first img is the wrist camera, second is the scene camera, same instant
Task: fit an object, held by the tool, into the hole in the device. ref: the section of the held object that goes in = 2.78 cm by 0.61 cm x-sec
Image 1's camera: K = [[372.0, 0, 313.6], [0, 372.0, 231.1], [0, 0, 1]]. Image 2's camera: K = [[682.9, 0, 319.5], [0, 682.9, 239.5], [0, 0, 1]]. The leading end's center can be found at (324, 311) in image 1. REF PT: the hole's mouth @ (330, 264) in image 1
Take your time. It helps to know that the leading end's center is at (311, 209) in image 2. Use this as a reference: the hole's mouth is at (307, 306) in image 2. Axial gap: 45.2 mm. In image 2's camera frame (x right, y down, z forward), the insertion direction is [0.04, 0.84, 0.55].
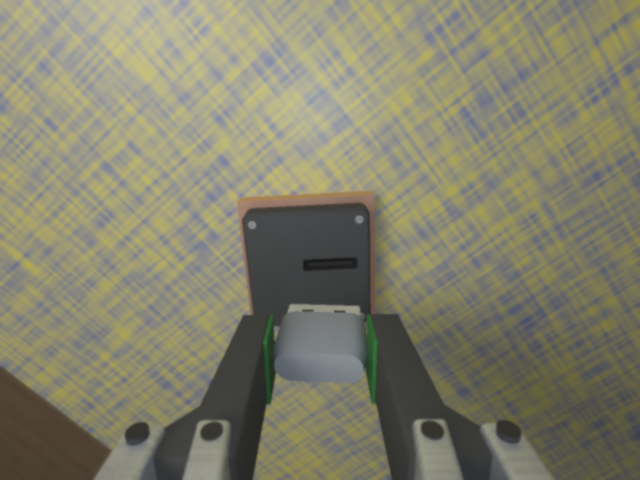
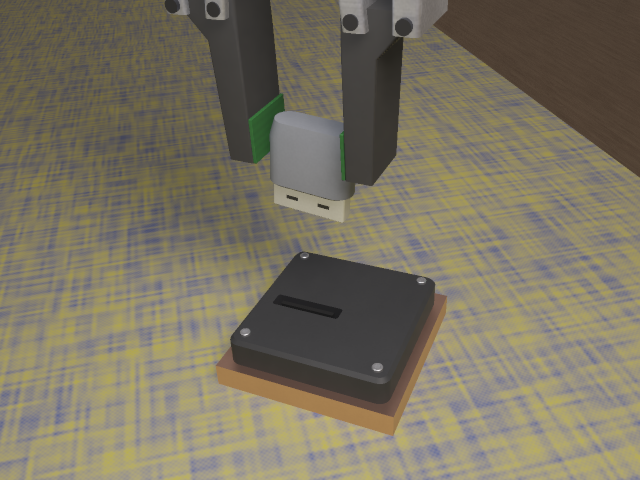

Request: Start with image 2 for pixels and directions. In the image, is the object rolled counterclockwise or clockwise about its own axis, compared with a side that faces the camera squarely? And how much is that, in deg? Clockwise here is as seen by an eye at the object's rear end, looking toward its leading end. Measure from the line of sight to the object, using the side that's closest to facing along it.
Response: 25 degrees clockwise

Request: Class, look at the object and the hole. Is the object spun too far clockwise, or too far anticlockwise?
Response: clockwise

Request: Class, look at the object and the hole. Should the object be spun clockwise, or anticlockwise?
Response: anticlockwise

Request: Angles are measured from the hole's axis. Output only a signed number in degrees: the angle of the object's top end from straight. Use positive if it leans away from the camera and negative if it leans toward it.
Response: -2

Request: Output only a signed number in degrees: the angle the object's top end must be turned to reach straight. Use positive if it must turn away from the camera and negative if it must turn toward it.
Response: 2

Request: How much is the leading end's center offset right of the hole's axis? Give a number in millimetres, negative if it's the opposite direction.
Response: 3.6

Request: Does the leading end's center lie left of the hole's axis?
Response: no

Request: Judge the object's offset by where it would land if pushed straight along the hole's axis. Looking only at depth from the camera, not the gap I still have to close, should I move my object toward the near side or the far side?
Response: Toward the far side.

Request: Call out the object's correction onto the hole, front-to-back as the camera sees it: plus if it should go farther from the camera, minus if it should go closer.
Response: +1.4 mm

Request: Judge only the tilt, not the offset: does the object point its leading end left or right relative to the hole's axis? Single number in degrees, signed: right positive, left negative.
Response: -4
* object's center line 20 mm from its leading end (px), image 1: (321, 342)
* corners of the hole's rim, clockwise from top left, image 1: (302, 259), (357, 257), (357, 268), (303, 271)
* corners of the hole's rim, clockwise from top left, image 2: (279, 294), (343, 309), (337, 319), (272, 303)
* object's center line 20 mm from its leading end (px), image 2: (312, 159)
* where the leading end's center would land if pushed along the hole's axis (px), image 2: (316, 307)
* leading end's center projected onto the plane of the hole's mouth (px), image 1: (322, 265)

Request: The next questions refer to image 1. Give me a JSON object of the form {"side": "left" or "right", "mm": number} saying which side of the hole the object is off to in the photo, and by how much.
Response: {"side": "left", "mm": 3.8}

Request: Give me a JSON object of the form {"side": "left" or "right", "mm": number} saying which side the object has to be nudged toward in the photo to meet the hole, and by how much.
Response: {"side": "right", "mm": 3.8}
